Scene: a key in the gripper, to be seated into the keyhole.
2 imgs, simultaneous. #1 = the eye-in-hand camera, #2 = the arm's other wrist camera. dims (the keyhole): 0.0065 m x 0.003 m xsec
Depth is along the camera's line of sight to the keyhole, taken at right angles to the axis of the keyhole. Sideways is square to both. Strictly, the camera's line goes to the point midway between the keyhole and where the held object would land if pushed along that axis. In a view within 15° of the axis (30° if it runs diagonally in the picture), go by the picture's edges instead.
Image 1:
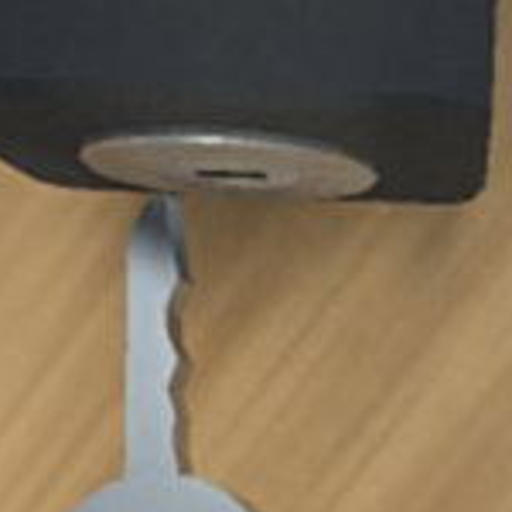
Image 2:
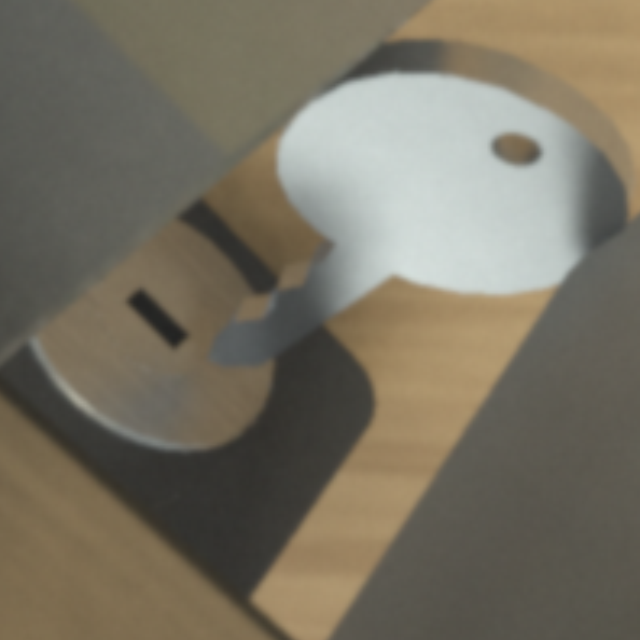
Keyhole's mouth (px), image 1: [231, 174]
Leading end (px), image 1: [166, 202]
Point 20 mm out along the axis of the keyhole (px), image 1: [230, 394]
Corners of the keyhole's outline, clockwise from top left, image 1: [192, 169], [264, 172], [268, 178], [199, 175]
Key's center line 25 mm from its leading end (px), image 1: [162, 467]
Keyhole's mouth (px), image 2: [157, 318]
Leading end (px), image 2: [220, 351]
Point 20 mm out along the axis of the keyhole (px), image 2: [299, 212]
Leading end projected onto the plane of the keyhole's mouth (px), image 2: [201, 365]
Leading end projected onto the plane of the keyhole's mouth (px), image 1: [165, 170]
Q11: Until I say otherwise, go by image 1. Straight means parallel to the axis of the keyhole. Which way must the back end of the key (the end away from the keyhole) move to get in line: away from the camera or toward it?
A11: Away from the camera
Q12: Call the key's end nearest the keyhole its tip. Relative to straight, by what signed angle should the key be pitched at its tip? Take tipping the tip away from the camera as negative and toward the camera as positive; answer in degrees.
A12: +15°
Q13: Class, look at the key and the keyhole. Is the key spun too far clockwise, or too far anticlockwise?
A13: anticlockwise
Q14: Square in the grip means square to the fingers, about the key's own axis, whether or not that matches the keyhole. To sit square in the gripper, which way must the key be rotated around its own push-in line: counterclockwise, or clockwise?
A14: It must be rotated clockwise, by 22 degrees.
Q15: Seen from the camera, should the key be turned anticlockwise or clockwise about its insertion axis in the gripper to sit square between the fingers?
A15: Clockwise
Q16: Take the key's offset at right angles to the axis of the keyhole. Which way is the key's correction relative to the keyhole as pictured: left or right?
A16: Right
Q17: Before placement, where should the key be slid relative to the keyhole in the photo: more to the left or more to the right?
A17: It should be slid more to the right.
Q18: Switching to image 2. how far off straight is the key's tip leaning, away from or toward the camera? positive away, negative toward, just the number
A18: +15°
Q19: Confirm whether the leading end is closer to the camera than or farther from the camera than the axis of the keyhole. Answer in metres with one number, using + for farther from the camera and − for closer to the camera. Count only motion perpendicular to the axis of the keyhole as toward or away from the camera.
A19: 0.0004
